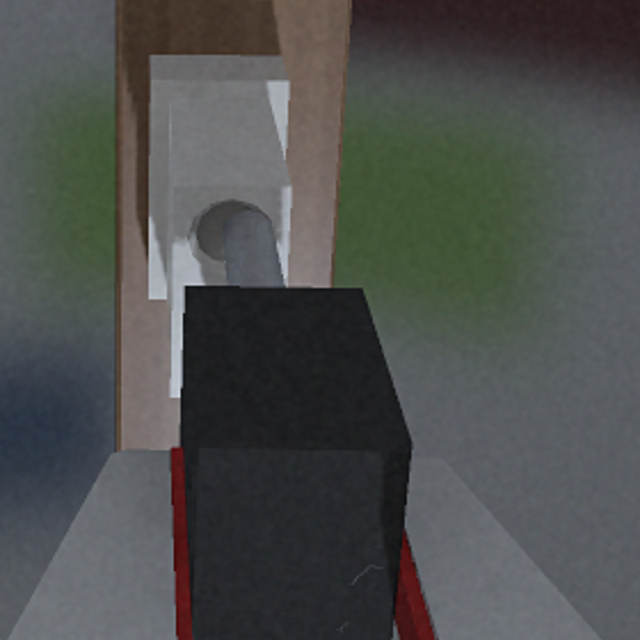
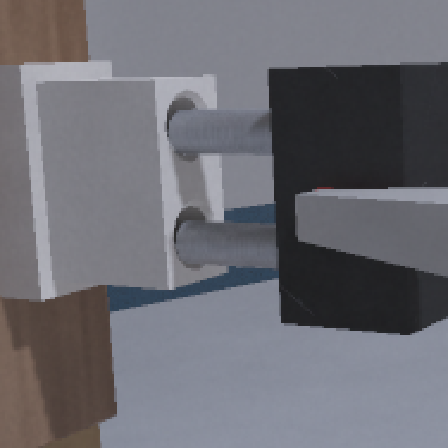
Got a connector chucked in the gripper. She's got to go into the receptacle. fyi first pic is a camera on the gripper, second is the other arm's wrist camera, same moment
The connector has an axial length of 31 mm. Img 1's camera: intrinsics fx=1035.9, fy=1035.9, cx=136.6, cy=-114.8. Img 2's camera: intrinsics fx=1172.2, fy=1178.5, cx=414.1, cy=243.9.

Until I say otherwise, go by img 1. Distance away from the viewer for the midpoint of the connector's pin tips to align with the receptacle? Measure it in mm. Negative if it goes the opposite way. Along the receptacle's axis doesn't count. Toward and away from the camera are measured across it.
0.3

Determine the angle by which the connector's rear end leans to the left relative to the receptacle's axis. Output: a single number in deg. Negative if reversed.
0

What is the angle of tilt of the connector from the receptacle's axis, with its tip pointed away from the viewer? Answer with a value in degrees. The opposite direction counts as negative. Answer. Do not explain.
0
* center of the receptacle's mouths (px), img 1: (229, 295)
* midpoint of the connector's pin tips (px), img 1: (244, 291)
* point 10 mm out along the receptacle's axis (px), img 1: (239, 373)
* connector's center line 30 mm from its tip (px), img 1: (290, 596)
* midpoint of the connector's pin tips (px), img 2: (186, 187)
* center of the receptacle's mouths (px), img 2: (192, 180)
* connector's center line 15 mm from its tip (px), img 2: (301, 190)
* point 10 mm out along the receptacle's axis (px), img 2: (267, 182)
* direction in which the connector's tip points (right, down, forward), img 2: [-0.88, -0.04, 0.47]
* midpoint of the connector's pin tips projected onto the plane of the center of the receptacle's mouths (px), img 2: (184, 187)
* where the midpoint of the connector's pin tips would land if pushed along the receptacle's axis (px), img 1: (244, 290)
